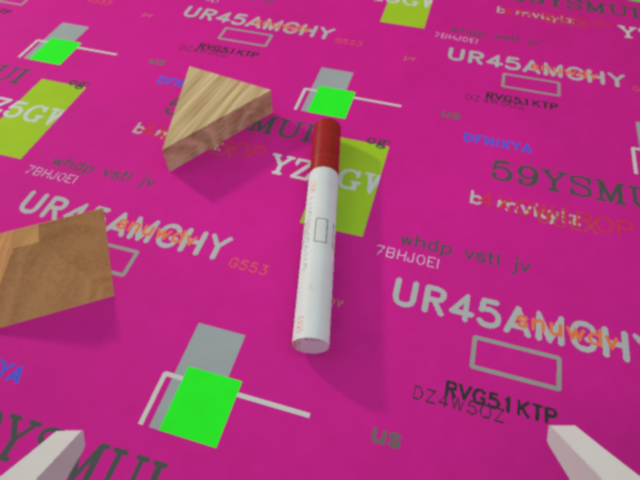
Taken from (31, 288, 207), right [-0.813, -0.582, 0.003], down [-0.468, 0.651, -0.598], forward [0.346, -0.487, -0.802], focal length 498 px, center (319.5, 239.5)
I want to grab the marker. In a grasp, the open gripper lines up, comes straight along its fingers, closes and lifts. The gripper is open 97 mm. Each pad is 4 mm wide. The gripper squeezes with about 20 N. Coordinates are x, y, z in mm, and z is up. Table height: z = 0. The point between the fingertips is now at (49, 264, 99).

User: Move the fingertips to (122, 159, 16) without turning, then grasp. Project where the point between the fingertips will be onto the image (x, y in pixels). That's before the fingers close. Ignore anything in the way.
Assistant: (321, 216)

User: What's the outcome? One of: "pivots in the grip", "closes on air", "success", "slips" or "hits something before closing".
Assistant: slips
